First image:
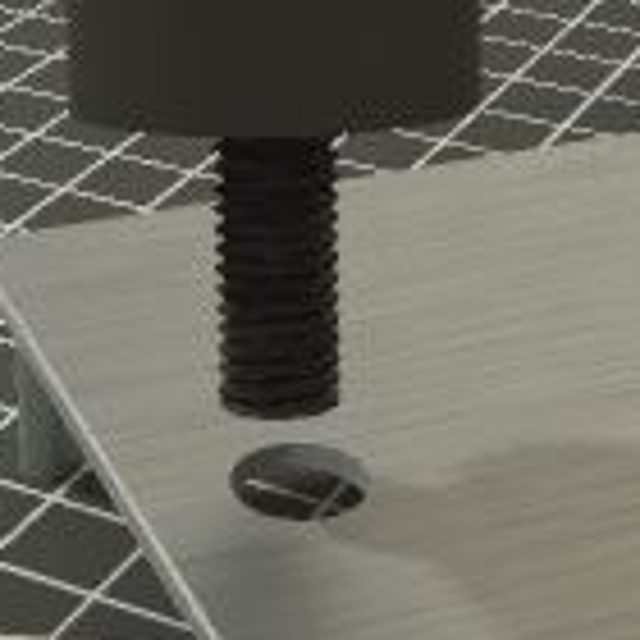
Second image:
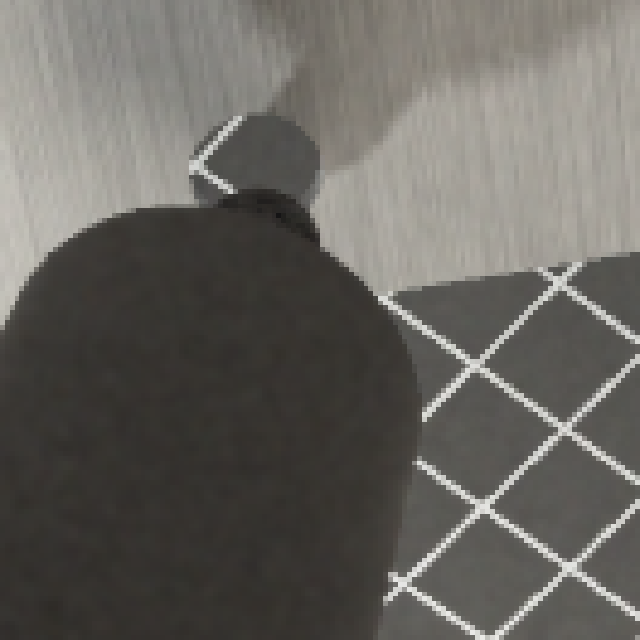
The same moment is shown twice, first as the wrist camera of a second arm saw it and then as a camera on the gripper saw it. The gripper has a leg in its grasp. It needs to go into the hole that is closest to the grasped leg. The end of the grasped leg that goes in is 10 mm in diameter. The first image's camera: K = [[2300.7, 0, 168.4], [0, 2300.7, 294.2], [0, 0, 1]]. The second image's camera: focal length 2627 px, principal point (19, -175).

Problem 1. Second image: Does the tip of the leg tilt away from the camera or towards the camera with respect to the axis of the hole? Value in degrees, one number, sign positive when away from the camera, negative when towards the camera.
4
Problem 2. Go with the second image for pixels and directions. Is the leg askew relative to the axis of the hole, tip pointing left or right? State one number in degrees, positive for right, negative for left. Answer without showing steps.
15
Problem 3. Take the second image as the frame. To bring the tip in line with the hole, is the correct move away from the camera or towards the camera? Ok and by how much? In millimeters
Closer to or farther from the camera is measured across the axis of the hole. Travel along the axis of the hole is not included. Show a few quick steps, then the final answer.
The second image: tip at (263, 237), hole at (256, 173)
The first image: tip at (279, 404), hole at (300, 480)
Let g be the gap along the axis, d the offset away from the second image's camera, and s the offset to the right in the second image
s ≈ -0.4 mm
In the second image it looks 5.2 mm out along the axis: 0.5 g + 0.86 d = 5.2
In the first image it looks 6.0 mm out along the axis: 0.84 g - 0.22 d - 0.5 s = 6.0
Solving: g = 7.4 mm, d = 1.8 mm
Answer: 1.8 mm towards
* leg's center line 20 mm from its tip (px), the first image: (275, 155)
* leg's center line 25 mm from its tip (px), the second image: (204, 402)
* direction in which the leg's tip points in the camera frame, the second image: [0.26, -0.35, 0.90]
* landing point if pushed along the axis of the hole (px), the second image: (255, 192)
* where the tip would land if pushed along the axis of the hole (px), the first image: (278, 482)
